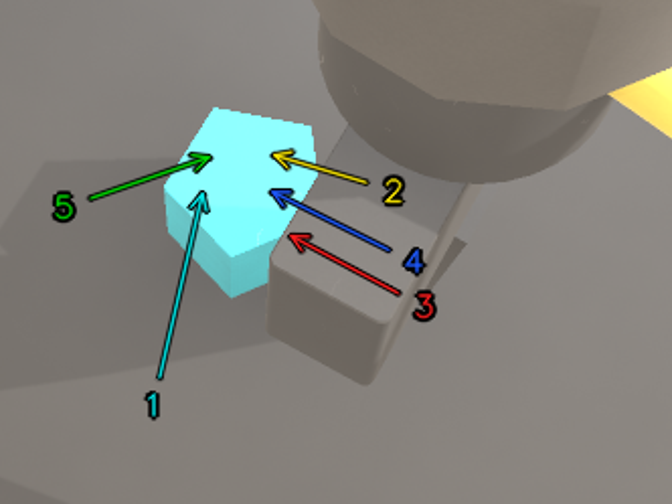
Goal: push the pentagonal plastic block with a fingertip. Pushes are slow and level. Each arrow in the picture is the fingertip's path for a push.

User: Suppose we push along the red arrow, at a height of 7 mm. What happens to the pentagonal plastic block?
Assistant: It slides along with almost no turn.

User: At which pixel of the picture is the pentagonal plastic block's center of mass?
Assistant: (247, 202)

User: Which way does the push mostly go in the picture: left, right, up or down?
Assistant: left
